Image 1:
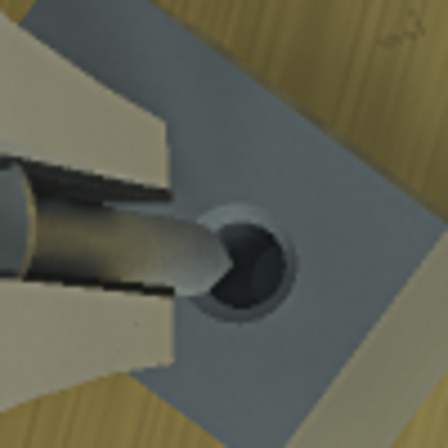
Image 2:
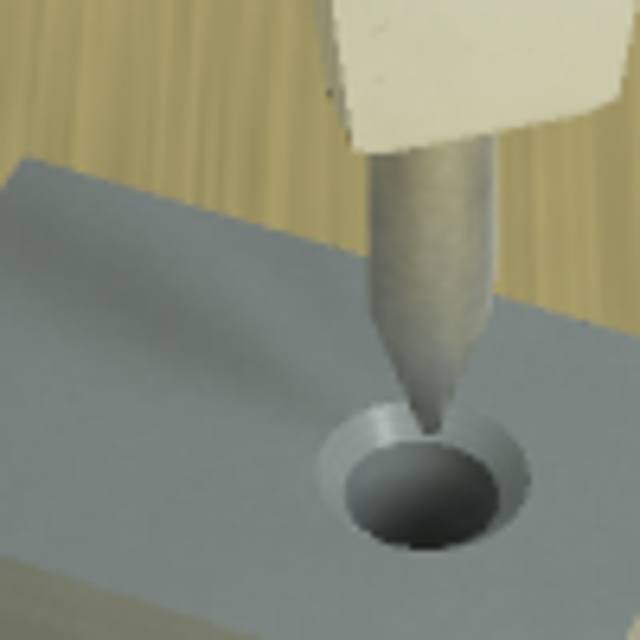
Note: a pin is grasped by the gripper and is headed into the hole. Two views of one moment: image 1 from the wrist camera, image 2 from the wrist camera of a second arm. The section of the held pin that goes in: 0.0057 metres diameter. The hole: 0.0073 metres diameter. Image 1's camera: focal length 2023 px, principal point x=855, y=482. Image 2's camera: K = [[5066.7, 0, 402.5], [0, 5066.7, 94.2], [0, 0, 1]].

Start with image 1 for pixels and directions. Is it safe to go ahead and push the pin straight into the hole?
No. Tilt the pin's tail end 3.3 deg up in the image and 2.4 deg toward the camera, pivoting on its leading end. Then push it straight in.
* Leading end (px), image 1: x=227, y=263
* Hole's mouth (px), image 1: x=237, y=263
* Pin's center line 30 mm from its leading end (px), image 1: x=68, y=242
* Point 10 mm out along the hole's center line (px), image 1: x=200, y=252
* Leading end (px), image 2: x=429, y=429
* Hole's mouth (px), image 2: x=423, y=474
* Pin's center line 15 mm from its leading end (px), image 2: x=431, y=195
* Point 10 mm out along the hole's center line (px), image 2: x=433, y=314
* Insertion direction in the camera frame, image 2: [-0.05, 0.77, 0.64]
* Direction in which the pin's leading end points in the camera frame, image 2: [0.00, 0.73, 0.68]
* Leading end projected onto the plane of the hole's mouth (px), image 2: x=426, y=477
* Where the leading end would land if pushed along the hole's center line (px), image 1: x=238, y=267
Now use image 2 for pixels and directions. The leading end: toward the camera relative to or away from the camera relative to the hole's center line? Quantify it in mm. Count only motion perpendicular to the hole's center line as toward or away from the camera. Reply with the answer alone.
Toward, 0.2 mm
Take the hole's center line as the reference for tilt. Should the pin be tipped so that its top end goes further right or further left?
right
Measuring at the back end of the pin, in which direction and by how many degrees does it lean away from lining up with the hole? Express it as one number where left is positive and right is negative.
+2.4°
